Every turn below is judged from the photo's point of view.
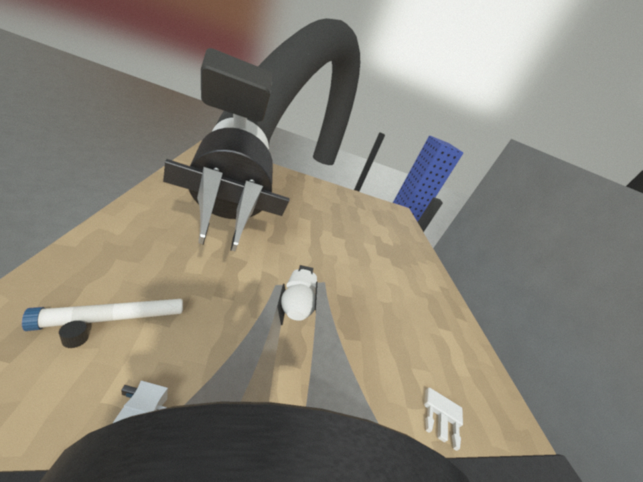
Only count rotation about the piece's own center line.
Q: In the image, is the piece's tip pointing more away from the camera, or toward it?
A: Away
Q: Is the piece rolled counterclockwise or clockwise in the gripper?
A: Clockwise
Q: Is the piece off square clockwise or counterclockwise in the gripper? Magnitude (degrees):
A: Clockwise, 17.6 degrees
